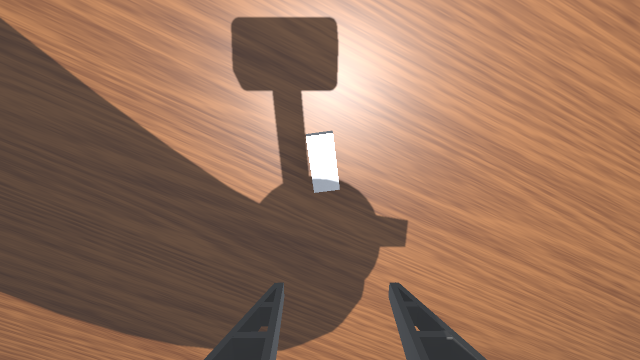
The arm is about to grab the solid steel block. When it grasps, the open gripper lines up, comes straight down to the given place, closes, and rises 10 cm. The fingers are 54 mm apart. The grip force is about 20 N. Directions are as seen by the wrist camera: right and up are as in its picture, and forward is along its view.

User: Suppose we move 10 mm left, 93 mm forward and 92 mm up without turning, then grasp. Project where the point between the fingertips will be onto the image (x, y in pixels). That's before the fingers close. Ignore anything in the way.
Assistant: [318, 136]

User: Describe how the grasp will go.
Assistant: It's held firmly, and lifts cleanly.

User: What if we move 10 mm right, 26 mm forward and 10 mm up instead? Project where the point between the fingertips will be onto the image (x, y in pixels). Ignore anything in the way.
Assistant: [350, 257]

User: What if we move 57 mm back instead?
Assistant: [345, 351]

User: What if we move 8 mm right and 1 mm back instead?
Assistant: [351, 290]

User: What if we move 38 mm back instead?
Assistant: [341, 323]
